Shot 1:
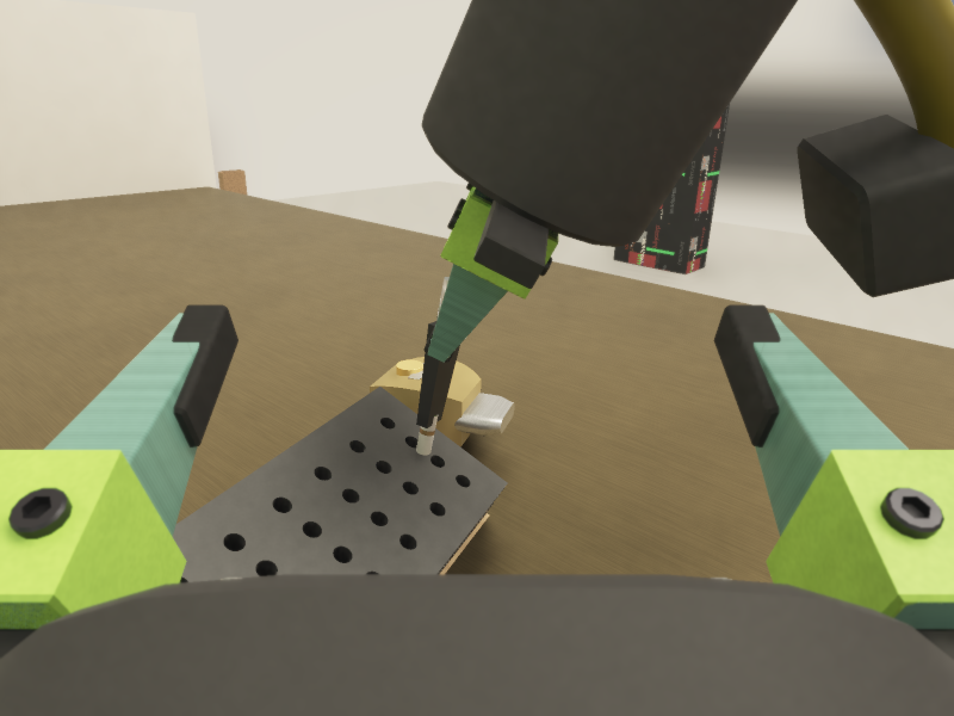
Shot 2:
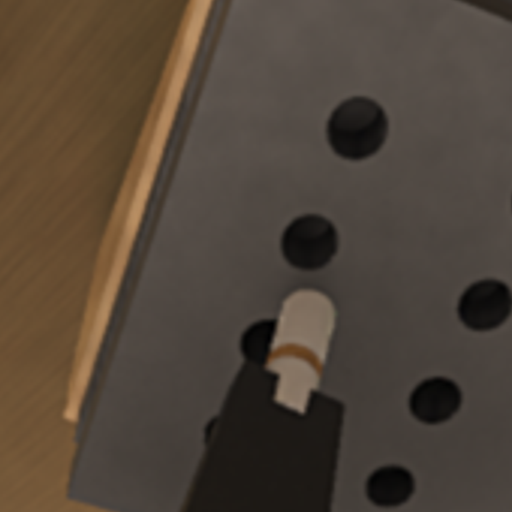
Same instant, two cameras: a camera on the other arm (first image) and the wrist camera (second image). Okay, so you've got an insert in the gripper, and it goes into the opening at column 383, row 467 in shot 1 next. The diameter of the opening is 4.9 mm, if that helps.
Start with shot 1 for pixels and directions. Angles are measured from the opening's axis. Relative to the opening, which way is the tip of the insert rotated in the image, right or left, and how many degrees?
Right, 17.3 degrees

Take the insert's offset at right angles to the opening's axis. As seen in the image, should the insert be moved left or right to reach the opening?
Left

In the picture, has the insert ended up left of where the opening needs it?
No

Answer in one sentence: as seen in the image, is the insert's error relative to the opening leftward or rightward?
Its error is rightward.

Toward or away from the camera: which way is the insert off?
Away from the camera

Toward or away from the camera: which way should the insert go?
Toward the camera

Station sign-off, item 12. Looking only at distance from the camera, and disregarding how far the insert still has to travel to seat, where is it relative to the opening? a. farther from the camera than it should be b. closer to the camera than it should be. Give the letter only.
a

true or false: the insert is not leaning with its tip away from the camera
true
